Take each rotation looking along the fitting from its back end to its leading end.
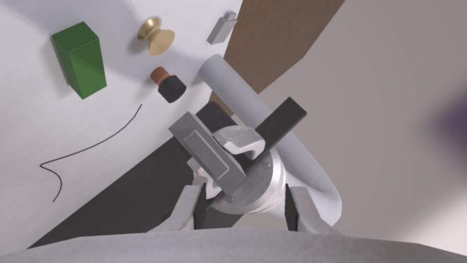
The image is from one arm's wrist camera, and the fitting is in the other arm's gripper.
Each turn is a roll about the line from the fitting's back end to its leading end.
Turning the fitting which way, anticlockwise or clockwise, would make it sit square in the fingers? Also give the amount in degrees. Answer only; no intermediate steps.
clockwise, 2 deg
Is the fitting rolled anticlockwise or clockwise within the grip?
anticlockwise
